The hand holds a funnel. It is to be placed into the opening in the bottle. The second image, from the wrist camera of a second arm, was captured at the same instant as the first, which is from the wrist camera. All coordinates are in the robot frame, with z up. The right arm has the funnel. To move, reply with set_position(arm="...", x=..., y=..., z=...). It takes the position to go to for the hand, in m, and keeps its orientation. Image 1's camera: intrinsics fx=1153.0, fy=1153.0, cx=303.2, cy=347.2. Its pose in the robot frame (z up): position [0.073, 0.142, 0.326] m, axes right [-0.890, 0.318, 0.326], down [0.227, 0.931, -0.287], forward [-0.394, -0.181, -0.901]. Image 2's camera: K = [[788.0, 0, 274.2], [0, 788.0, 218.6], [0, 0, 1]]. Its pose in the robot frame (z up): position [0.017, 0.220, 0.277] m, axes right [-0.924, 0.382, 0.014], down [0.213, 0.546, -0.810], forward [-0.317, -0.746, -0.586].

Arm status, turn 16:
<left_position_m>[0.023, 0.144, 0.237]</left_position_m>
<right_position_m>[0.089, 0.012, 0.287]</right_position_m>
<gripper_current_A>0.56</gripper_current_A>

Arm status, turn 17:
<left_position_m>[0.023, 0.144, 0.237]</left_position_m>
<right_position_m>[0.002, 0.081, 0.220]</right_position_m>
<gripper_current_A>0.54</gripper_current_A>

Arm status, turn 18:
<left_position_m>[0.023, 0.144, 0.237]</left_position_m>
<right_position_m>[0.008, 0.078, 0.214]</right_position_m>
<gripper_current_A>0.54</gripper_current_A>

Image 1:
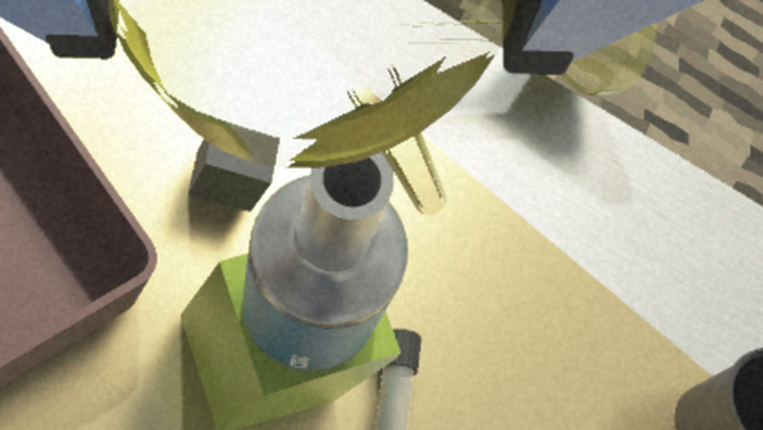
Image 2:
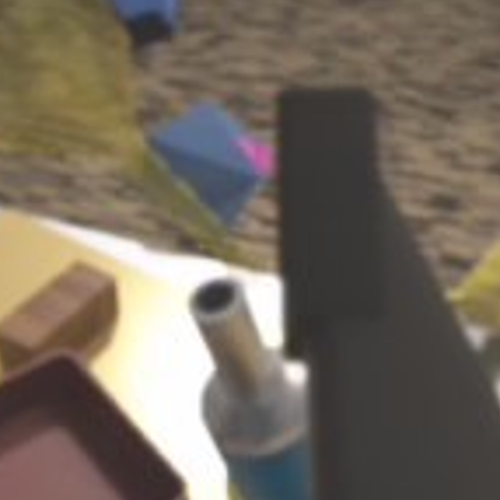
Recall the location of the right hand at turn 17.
[0.002, 0.081, 0.220]

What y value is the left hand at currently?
0.144 m
